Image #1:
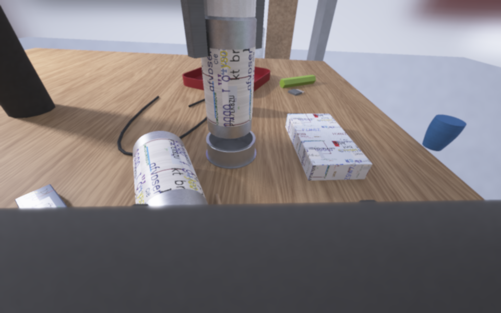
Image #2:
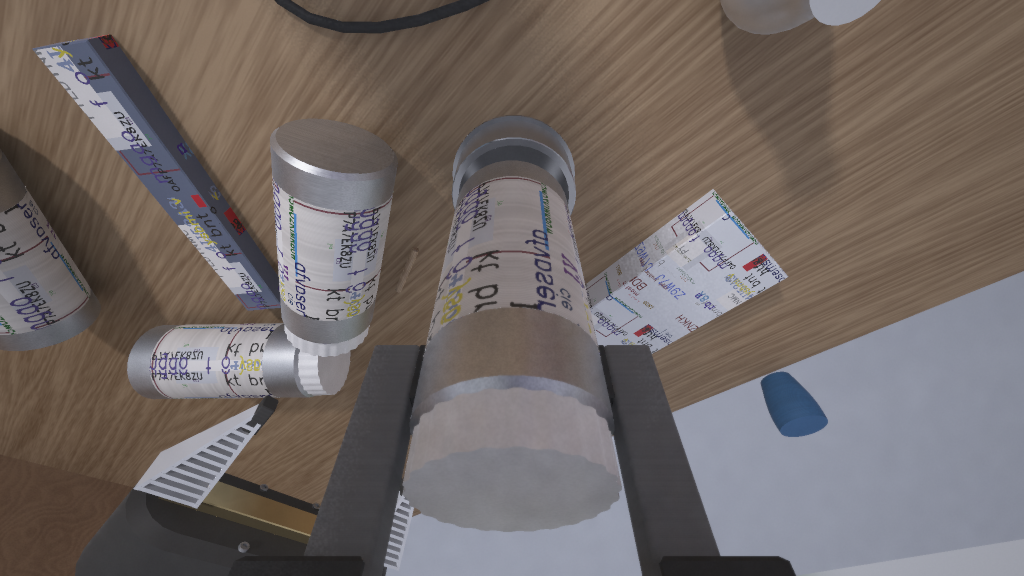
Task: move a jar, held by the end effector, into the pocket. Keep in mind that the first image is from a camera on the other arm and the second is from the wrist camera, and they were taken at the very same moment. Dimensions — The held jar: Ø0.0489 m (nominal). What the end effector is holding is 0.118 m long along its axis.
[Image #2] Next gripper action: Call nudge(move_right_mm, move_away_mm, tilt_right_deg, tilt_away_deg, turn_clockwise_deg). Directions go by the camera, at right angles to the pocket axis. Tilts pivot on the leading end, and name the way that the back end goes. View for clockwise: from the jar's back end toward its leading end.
nudge(0.9, 0.8, 0, 0, 0)
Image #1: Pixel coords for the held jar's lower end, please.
(229, 128)
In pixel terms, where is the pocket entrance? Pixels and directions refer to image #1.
(231, 137)
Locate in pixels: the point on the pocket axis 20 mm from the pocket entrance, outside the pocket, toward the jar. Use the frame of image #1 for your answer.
(230, 122)
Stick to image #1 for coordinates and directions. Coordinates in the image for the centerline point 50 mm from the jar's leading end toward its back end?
(228, 84)
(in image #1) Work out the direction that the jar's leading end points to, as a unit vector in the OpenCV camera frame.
[-0.04, 0.79, 0.61]
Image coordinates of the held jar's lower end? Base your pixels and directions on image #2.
(512, 211)
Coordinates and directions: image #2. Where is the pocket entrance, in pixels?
(513, 199)
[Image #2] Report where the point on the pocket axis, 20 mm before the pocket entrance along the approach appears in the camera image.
(514, 222)
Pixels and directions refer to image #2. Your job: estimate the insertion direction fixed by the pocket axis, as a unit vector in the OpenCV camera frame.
[0.00, -0.67, 0.75]
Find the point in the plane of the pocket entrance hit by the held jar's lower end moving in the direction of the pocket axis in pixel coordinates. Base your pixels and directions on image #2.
(512, 198)
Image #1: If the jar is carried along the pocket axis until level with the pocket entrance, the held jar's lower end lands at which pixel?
(230, 137)
